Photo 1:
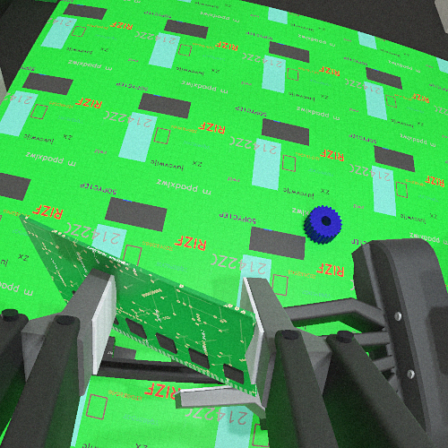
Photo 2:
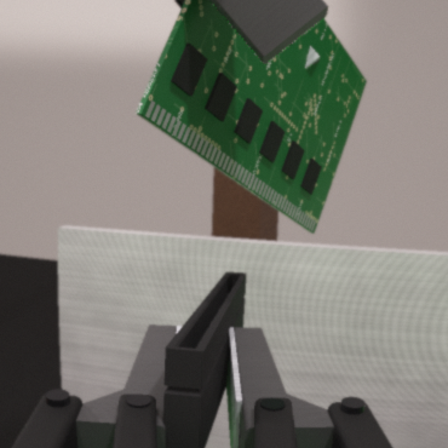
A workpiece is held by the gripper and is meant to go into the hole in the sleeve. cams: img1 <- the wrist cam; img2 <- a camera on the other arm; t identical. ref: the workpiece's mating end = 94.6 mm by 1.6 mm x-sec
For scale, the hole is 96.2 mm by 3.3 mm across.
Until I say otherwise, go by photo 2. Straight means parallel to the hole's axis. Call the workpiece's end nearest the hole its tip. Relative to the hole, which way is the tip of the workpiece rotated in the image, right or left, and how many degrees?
Left, 17.5 degrees
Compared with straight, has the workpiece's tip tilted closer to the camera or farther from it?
Closer to the camera.
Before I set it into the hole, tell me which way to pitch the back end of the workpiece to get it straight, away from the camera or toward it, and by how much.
Toward the camera by 9.8°
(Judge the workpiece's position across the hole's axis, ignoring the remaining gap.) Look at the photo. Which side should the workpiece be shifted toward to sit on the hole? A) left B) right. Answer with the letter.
A
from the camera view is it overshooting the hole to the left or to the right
to the right
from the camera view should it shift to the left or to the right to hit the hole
to the left
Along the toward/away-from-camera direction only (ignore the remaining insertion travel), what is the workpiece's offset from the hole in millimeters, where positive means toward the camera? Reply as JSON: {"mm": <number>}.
{"mm": -11}
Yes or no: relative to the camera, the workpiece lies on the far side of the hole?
Yes
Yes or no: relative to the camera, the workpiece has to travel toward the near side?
Yes
